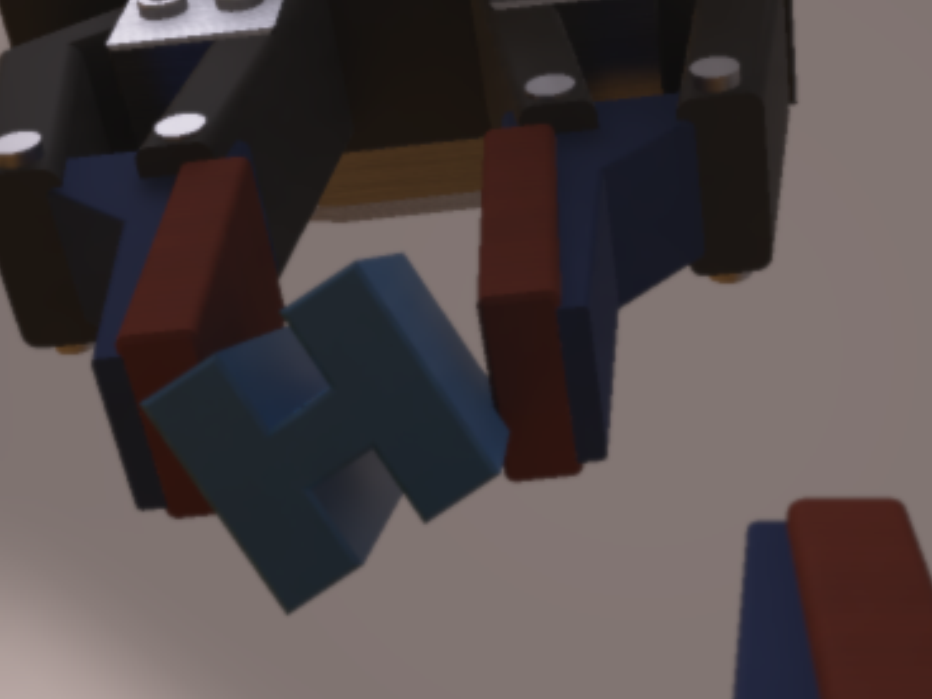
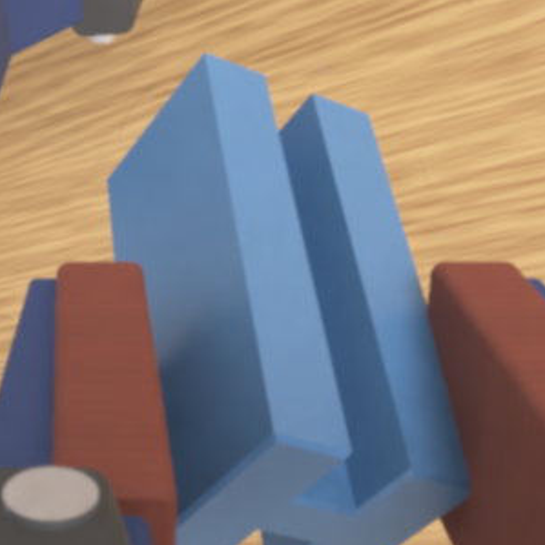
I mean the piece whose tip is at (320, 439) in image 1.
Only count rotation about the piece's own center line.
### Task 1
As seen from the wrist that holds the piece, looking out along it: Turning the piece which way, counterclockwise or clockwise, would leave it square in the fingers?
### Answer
Counterclockwise

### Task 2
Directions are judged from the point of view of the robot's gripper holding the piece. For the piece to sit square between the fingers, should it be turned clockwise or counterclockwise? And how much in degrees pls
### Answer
Counterclockwise, 27°

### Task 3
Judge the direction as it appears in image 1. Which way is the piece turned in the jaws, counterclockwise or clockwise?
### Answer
Counterclockwise

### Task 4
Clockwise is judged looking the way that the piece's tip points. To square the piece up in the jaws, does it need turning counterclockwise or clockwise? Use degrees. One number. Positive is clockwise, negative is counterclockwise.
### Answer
-27
